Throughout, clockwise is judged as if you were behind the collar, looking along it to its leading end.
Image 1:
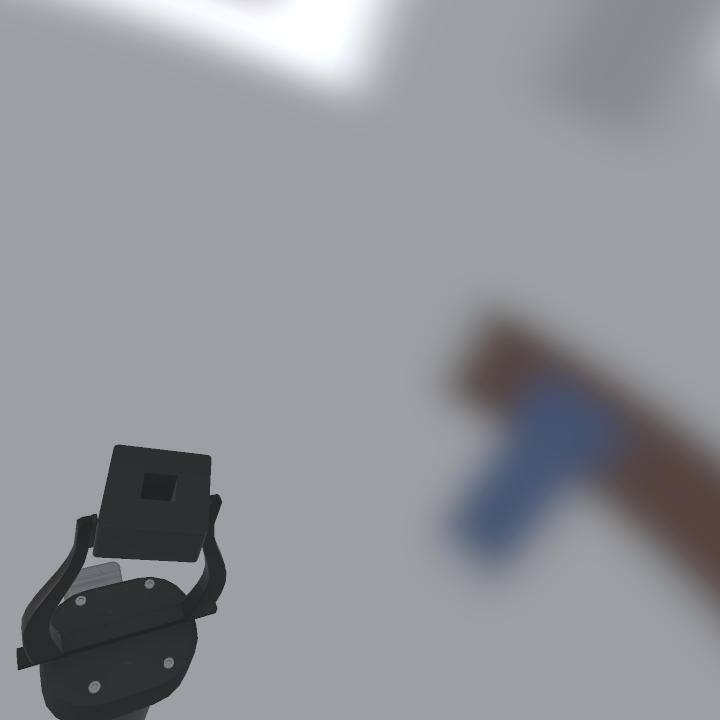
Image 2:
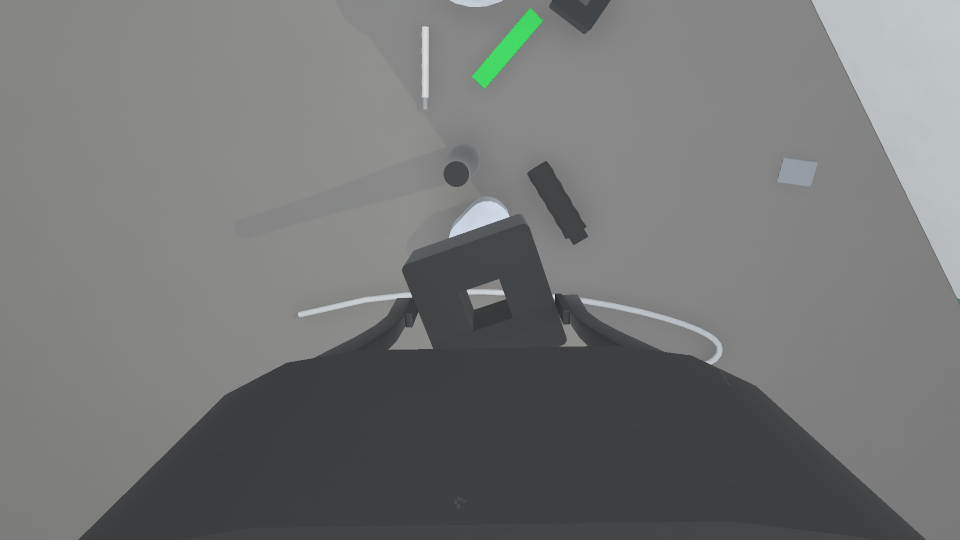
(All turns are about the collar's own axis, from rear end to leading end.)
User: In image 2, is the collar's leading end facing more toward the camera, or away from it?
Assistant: Away
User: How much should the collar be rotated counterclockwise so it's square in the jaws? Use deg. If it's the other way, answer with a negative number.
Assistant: -18.3
